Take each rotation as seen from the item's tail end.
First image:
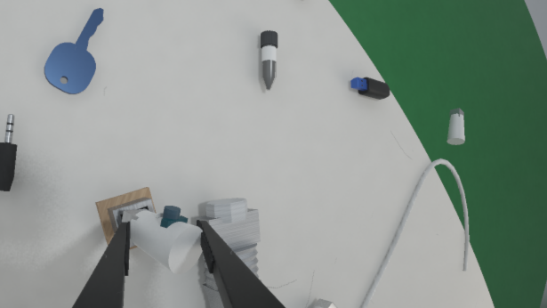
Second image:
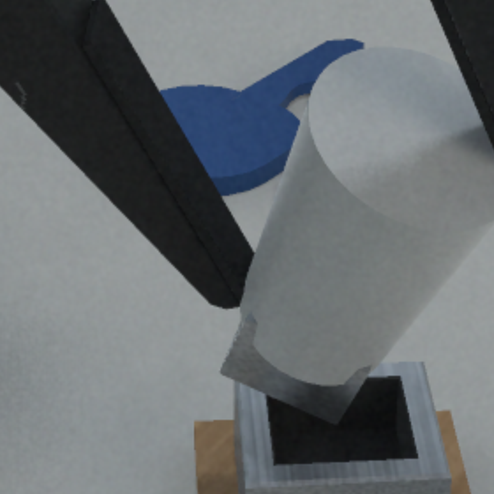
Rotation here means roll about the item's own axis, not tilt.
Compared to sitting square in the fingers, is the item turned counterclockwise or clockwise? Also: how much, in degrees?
Clockwise, 12°
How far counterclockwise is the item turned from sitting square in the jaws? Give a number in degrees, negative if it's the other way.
-12
